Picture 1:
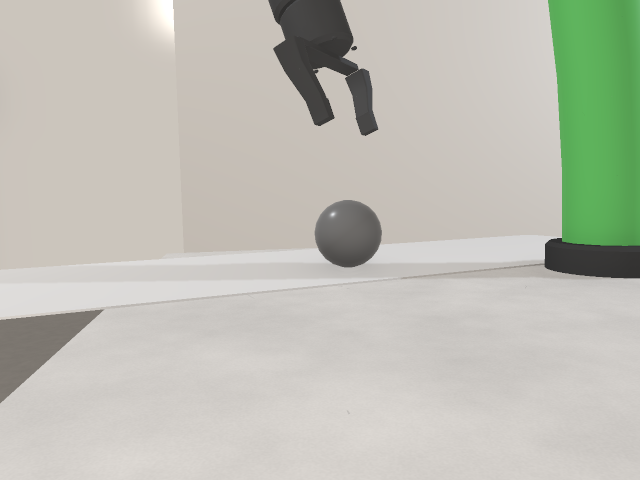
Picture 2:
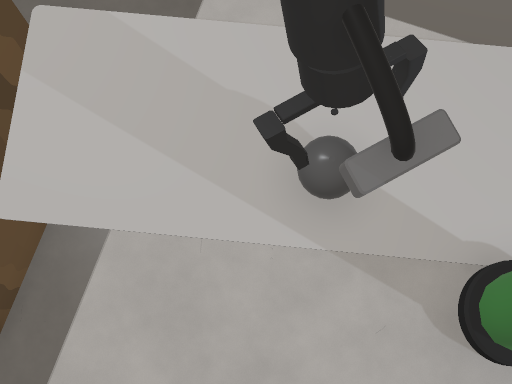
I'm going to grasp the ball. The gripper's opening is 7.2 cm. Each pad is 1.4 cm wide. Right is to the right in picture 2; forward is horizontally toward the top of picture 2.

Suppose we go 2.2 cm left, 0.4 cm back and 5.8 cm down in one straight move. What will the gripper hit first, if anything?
Nothing
